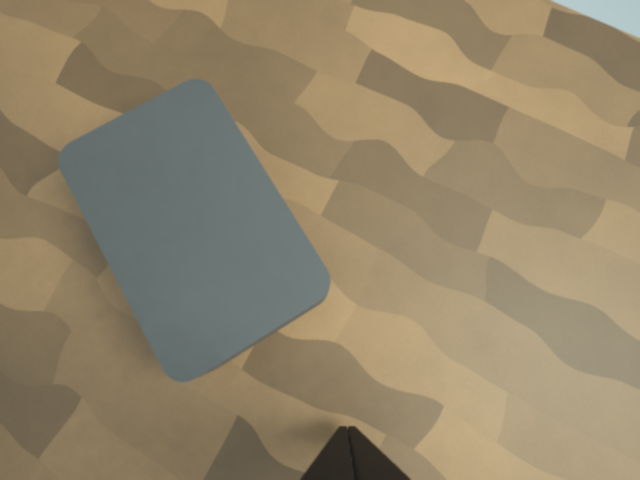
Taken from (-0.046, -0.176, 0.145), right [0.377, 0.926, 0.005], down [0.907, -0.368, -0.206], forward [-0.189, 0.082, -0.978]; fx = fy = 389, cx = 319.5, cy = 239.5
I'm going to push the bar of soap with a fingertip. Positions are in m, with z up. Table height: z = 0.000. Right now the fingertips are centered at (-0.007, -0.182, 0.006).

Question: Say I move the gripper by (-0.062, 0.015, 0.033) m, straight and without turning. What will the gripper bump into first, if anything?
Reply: Nothing
